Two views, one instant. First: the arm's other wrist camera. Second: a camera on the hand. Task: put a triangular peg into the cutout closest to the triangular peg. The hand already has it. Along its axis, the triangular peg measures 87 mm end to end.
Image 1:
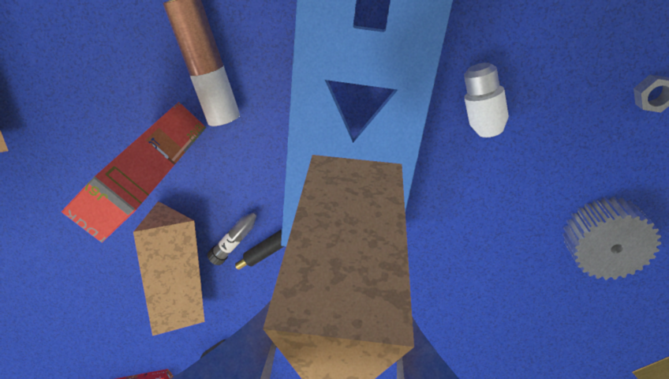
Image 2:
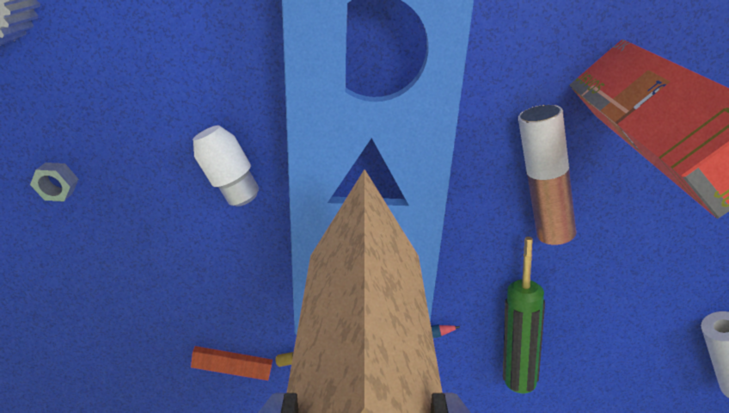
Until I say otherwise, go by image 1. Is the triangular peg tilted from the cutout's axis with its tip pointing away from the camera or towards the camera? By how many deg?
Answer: Towards, 2°
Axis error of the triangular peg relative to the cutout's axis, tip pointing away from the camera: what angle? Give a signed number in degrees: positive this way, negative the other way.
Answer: -2
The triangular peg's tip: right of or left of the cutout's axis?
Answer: Right
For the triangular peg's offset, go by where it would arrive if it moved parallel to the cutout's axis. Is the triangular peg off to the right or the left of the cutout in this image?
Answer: The right
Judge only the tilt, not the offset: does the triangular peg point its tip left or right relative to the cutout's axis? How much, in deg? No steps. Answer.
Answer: 0°
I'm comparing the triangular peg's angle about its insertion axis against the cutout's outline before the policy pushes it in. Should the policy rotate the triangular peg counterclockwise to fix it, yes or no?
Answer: No.
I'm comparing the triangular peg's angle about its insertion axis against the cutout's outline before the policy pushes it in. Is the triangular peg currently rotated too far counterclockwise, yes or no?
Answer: Yes.
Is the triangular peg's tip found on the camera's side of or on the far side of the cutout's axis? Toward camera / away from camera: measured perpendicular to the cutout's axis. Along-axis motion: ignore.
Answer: Far side
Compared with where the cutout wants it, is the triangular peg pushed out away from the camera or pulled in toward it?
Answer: Pushed out
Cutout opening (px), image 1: (358, 105)
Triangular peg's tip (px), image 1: (354, 181)
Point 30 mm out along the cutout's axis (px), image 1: (355, 128)
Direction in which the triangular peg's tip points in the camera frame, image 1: [0.09, -0.53, 0.84]
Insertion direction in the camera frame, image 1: [0.09, -0.50, 0.86]
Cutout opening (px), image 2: (369, 183)
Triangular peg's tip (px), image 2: (364, 228)
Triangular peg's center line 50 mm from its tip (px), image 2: (364, 338)
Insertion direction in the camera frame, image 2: [0.00, -0.49, 0.87]
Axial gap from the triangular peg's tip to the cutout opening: 5.5 cm
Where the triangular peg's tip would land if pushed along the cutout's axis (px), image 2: (364, 156)
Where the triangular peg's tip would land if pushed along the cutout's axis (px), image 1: (360, 128)
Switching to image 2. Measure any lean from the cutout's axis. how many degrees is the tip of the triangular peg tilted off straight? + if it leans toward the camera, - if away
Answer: -2°
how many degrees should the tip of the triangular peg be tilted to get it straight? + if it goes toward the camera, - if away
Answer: +2°
